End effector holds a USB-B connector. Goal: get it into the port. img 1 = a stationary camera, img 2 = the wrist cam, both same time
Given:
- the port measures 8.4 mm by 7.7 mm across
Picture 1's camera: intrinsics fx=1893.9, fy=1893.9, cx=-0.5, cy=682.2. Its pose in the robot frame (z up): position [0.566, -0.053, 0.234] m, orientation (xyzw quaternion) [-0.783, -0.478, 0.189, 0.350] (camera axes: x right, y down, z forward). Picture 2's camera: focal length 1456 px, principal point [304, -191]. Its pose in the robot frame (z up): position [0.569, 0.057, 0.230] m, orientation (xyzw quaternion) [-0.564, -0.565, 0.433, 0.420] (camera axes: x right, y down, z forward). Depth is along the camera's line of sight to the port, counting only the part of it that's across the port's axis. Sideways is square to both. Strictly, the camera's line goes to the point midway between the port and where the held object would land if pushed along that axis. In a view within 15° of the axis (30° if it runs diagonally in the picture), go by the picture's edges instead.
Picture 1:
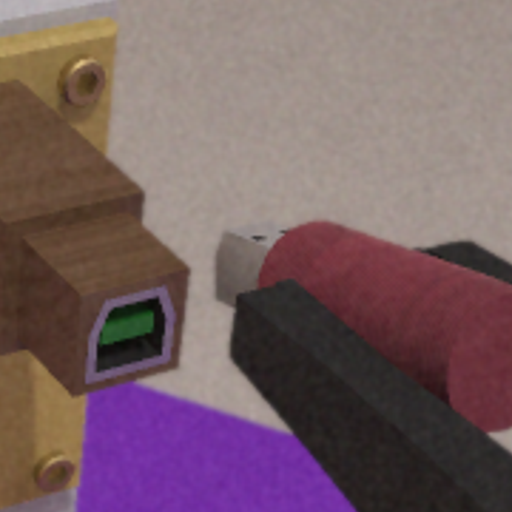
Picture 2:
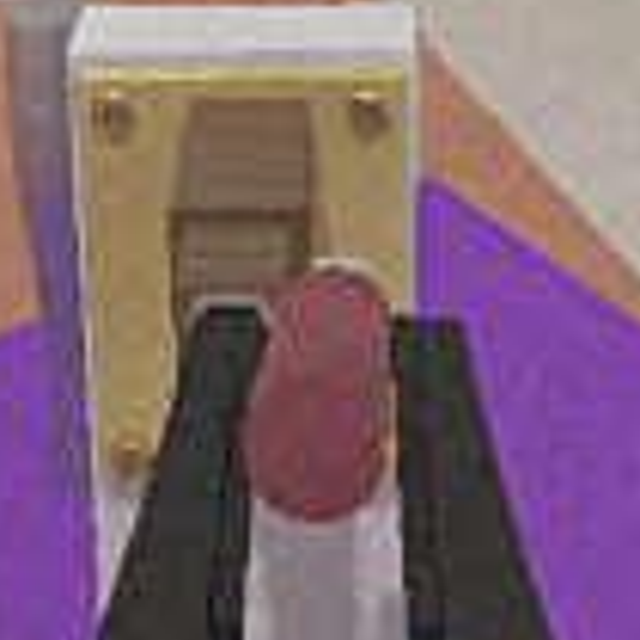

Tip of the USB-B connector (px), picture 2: [339, 289]
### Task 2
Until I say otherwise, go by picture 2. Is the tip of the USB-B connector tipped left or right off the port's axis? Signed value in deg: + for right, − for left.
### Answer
4
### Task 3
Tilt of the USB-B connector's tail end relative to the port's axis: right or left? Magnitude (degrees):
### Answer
4° left
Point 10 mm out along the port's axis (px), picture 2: [225, 389]
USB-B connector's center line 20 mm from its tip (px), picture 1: [352, 301]
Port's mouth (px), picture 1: [131, 333]
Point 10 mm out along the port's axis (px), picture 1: [180, 382]
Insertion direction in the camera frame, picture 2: [0.02, -0.27, 0.96]
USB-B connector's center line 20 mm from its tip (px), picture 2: [330, 350]
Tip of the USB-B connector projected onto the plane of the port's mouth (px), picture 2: [339, 283]
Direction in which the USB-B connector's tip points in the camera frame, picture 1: [-0.41, -0.39, 0.82]
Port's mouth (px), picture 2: [231, 333]
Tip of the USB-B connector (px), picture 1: [245, 258]
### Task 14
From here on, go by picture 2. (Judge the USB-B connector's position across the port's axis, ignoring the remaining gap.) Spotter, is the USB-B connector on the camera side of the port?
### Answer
Yes
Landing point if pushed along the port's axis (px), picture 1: [239, 253]
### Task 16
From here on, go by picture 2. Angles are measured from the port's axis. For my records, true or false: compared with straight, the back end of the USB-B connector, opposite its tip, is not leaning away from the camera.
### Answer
True
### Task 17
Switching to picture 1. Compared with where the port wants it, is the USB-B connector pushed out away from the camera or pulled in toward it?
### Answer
Pushed out
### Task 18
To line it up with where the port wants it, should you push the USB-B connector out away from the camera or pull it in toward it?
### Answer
Pull in
